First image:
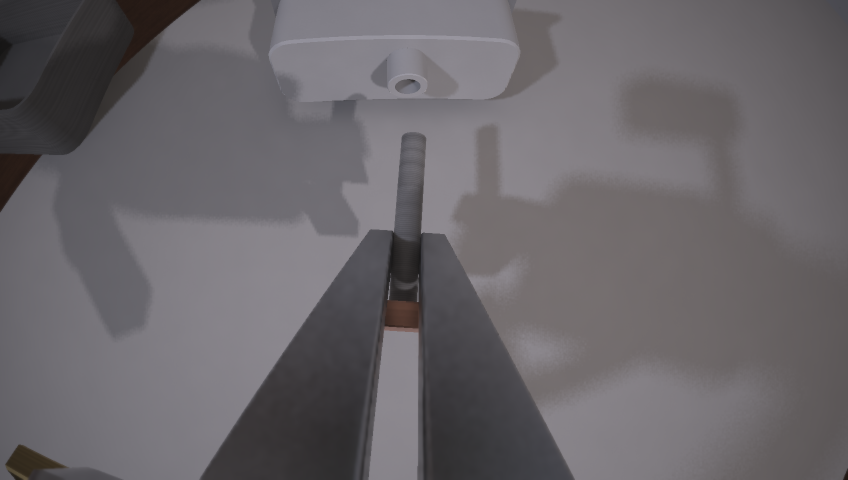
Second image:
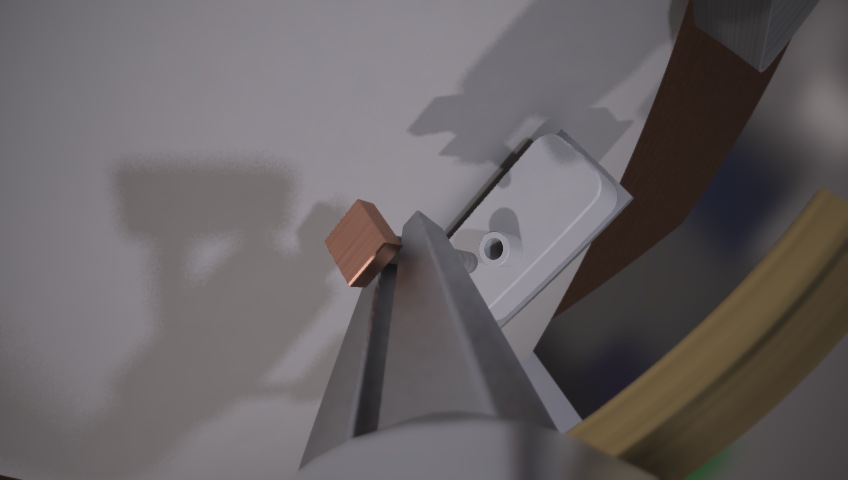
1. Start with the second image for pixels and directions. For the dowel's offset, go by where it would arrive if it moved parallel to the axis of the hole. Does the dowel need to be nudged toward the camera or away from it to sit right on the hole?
Away from it
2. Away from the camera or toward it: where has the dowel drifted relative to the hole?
Toward it
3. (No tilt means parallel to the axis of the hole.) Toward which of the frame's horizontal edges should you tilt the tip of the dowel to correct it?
Toward the top edge
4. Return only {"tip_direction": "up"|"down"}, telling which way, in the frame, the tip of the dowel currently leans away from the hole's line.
{"tip_direction": "down"}
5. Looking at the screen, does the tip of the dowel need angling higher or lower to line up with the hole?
Higher
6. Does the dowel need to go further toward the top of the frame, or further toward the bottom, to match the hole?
Further toward the top
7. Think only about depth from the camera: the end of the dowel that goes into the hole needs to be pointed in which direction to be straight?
Toward the camera
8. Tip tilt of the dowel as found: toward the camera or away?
As found, the tip is tilted 5° away from the camera.
